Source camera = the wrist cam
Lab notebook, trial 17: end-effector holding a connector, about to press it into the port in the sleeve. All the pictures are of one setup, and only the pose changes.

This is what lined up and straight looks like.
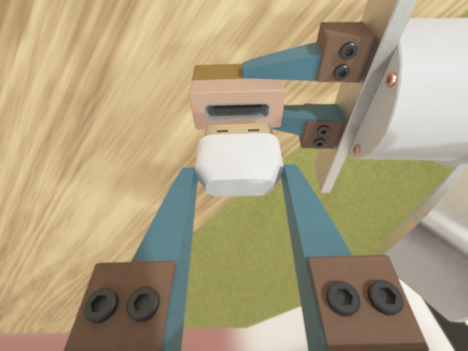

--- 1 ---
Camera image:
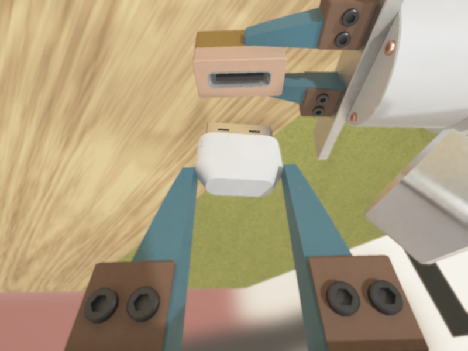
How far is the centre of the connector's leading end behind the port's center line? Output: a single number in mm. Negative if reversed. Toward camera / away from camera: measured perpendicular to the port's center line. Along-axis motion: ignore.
4.1
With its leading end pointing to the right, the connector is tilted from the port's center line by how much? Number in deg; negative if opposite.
0
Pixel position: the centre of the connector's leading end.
[238, 130]

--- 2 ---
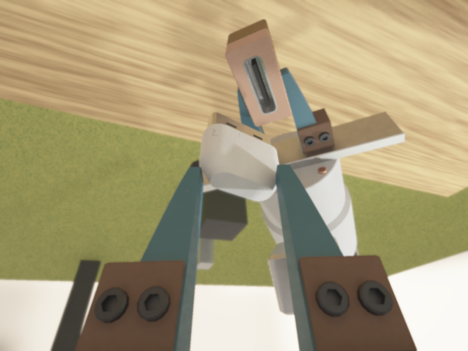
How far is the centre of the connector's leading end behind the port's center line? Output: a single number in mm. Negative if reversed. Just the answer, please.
4.9
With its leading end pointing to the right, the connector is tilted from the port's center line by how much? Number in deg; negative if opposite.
-2
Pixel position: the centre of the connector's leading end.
[240, 130]

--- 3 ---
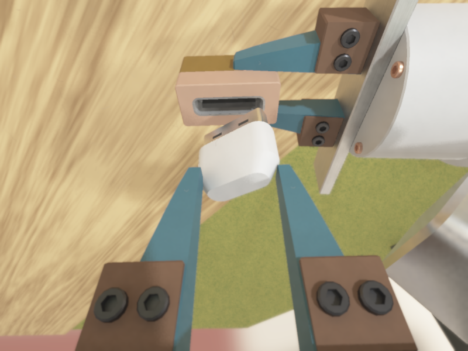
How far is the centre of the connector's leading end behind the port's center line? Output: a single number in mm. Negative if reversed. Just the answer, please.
4.6
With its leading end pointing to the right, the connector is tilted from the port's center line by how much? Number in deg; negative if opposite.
-2
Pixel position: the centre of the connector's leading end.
[234, 127]

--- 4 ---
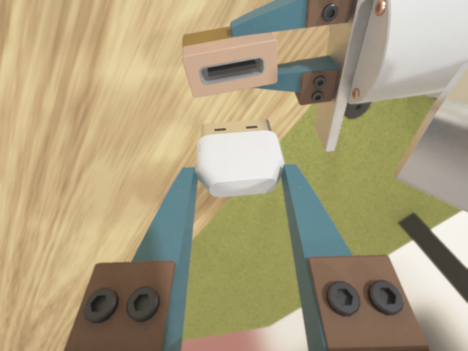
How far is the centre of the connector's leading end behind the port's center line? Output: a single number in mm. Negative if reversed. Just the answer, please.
9.6
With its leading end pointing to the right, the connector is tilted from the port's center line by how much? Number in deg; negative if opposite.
3
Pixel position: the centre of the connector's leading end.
[235, 127]

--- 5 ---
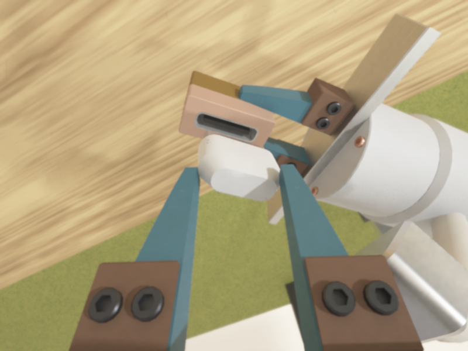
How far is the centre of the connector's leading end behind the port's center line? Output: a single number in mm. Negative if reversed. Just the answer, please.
1.7
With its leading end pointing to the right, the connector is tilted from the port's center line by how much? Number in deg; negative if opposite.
-5
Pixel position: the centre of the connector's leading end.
[234, 145]

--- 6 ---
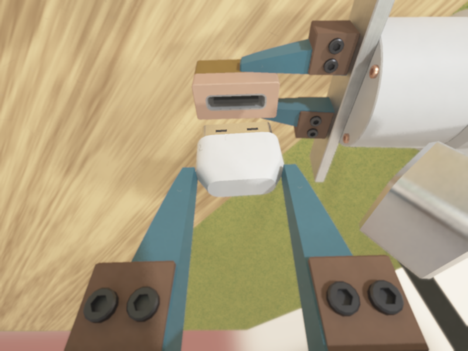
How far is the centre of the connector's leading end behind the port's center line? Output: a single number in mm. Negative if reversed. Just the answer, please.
-3.1
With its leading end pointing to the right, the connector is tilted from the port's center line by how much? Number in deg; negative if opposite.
-3
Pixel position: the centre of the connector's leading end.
[236, 129]

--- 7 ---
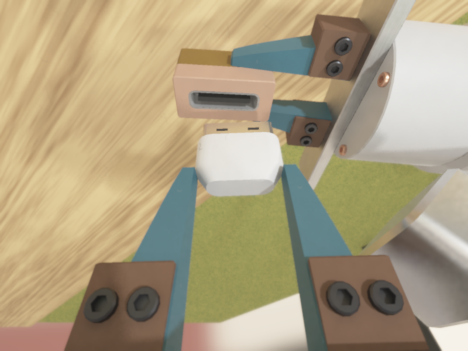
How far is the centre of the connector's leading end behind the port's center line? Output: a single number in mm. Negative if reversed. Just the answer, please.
5.0
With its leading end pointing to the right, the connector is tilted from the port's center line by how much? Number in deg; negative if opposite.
0
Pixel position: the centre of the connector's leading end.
[237, 128]
